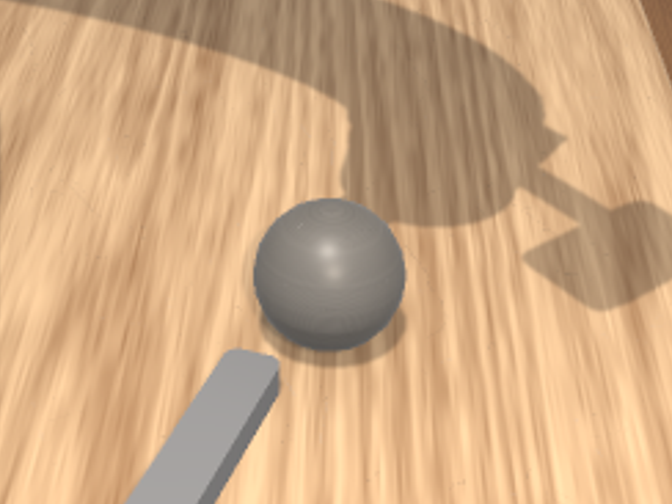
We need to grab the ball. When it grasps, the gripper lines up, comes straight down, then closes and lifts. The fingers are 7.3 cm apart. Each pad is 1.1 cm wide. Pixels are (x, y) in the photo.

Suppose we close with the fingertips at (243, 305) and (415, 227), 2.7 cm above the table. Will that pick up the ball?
Yes
